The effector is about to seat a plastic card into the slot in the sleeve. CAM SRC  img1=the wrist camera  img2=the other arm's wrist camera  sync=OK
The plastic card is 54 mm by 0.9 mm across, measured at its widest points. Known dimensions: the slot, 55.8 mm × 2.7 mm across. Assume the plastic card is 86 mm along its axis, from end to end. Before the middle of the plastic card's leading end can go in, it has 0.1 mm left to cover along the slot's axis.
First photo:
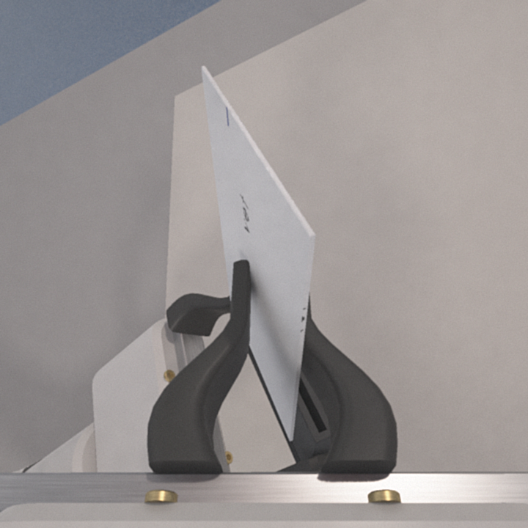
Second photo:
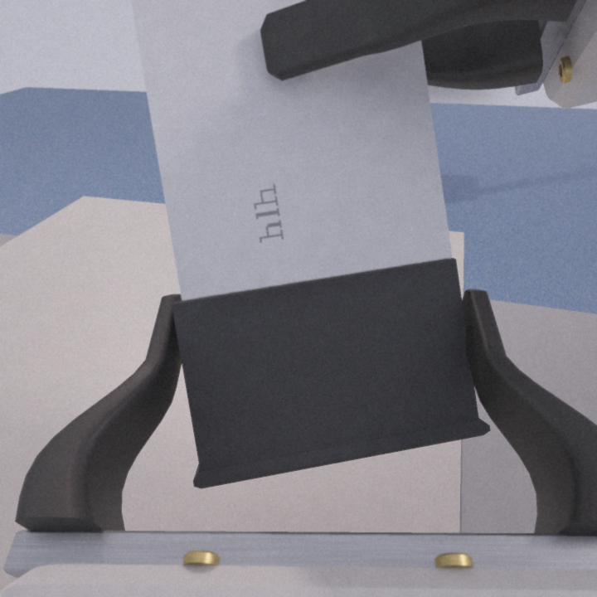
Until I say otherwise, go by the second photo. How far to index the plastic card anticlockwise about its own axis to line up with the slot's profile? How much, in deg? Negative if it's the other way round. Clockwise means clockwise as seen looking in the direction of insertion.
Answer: 1
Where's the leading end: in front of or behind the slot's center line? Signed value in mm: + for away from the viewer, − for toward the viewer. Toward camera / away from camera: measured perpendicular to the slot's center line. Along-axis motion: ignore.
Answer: -9.3
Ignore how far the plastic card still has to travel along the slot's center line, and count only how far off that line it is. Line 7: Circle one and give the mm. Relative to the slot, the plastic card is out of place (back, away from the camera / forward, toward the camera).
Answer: Forward, toward the camera, 9.3 mm
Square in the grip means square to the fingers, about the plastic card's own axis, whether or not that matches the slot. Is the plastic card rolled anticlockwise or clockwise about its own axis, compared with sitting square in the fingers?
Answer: Anticlockwise
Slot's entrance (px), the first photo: (284, 353)
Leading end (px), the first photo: (257, 362)
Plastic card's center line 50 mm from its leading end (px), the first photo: (252, 263)
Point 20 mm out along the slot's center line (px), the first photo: (285, 320)
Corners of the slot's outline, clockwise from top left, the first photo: (249, 292), (256, 289), (327, 429), (319, 433)
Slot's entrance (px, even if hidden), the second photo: (314, 279)
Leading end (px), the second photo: (319, 278)
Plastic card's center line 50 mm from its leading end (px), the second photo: (278, 22)
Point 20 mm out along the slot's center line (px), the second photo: (300, 187)
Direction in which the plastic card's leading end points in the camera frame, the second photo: [0.16, 0.99, 0.05]
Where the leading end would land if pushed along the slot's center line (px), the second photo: (319, 279)
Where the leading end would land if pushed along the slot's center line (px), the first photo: (257, 362)
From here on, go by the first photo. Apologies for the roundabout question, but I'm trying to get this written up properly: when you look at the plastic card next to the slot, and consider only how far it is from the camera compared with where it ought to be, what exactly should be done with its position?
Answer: Move it farther from the camera
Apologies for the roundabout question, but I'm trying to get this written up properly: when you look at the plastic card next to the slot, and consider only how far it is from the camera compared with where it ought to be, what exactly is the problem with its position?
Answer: It's too close to the camera
